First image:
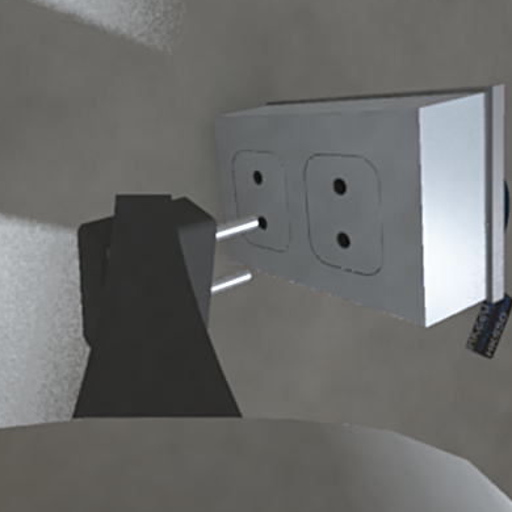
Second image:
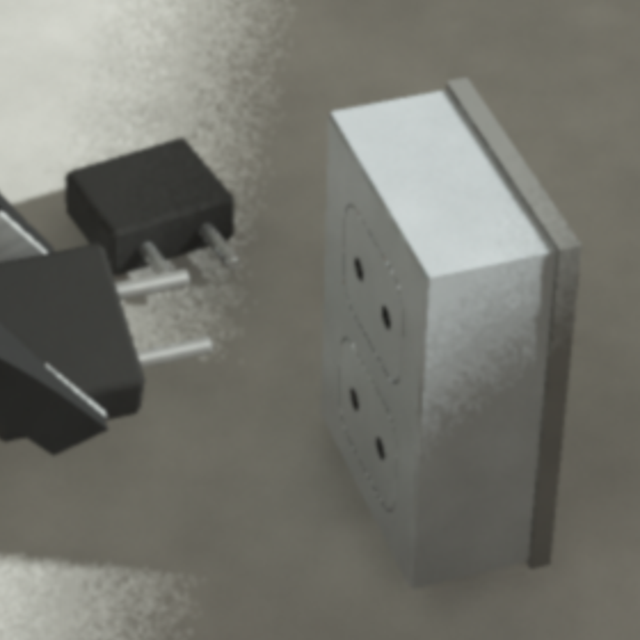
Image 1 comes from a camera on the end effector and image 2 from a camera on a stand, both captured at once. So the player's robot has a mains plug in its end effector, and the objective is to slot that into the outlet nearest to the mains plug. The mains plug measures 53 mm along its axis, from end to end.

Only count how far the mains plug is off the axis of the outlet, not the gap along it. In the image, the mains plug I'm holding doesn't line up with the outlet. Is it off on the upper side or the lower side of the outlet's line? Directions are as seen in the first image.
lower
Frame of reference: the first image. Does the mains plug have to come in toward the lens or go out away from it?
out
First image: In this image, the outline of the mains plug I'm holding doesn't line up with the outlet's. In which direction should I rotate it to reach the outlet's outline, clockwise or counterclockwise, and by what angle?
Counterclockwise, 19°.
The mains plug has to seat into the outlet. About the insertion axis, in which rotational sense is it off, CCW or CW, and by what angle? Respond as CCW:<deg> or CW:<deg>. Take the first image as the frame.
CW:19
